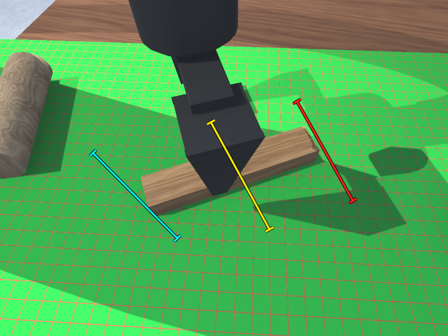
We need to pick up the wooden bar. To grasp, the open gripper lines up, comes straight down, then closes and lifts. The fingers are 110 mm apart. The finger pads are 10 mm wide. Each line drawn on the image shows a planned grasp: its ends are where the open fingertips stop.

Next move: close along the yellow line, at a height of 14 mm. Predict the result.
It's held firmly, and lifts cleanly.
